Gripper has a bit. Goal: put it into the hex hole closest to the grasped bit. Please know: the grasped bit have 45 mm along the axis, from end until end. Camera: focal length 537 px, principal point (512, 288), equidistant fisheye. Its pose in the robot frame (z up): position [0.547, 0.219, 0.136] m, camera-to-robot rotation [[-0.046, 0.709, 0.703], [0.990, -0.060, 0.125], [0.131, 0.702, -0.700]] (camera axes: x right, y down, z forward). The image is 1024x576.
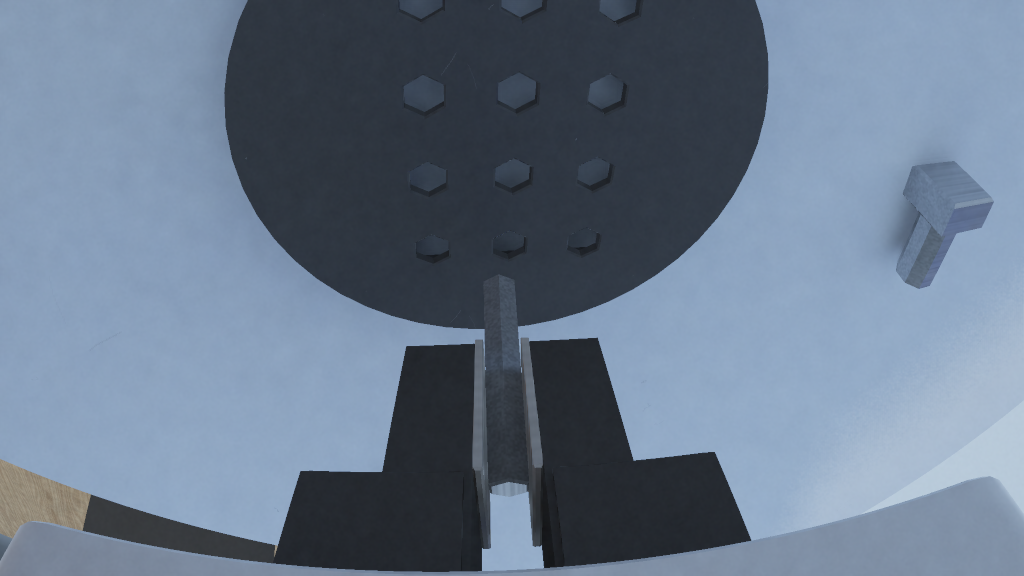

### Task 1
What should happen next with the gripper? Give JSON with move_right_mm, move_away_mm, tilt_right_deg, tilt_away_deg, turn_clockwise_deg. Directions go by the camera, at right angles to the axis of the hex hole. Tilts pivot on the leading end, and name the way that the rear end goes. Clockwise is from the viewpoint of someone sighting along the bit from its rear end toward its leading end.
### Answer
{"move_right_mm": 3.6, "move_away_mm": -2.6, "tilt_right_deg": 5, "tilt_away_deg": 0, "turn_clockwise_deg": 4}
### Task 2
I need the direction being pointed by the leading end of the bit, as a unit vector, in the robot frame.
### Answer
[-0.02, 0.08, -1.00]
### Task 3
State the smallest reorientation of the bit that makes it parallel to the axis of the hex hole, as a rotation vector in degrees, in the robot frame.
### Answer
[-5, -1, 0]
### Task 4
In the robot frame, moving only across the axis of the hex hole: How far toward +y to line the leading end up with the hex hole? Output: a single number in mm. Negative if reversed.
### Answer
3.1
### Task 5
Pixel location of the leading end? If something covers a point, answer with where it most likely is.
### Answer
(499, 285)
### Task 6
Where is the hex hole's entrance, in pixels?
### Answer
(509, 246)
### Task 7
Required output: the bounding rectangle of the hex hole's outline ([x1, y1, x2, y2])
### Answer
[492, 232, 526, 259]
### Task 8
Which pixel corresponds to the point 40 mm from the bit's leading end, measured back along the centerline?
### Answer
(507, 460)
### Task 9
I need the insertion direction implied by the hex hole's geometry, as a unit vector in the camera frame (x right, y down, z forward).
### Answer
[-0.13, -0.70, 0.70]
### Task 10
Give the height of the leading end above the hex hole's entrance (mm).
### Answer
8.6 mm
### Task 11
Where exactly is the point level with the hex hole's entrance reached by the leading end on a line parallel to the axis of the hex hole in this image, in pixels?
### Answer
(494, 258)
